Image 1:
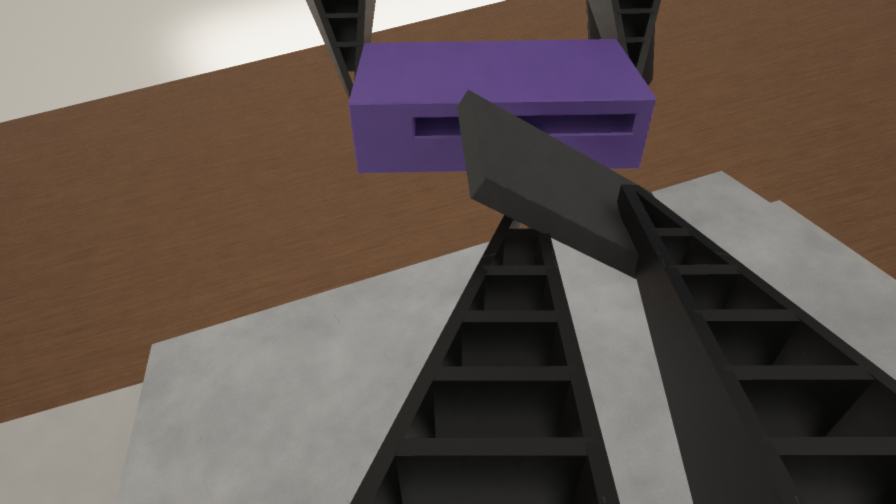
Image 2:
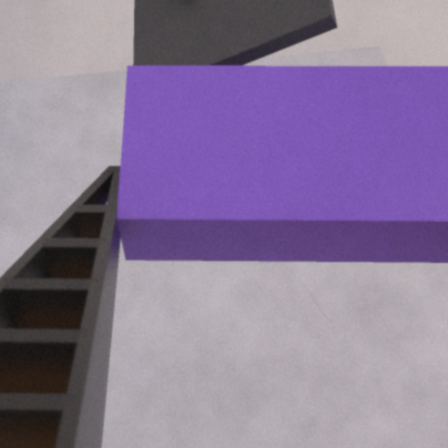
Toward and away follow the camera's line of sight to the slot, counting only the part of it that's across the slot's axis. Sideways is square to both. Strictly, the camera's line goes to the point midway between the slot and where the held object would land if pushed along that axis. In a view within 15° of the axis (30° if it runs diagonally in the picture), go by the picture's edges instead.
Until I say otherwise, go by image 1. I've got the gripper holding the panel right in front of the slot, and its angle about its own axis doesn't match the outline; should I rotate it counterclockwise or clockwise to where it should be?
Rotate it 31° counterclockwise.
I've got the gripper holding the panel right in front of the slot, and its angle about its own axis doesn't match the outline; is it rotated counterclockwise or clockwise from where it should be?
It's rotated 31° clockwise from where it should be.
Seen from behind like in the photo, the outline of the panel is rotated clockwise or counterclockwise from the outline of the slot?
clockwise
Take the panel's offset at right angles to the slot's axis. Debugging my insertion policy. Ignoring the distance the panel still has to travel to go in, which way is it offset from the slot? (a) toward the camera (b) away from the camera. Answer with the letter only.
b
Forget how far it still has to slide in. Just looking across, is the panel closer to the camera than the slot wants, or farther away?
farther away
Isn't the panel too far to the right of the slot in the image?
Yes
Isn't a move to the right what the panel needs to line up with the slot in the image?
No
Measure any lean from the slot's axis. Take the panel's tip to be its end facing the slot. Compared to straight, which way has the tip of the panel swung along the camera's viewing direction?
Away from the camera
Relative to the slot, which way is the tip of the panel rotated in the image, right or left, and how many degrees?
Left, 3 degrees
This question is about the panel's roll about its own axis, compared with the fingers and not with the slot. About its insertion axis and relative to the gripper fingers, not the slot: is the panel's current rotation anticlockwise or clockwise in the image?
clockwise
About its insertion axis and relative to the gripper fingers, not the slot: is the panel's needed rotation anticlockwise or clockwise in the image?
anticlockwise
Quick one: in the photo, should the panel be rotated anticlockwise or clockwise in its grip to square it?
It should be rotated anticlockwise in its grip.
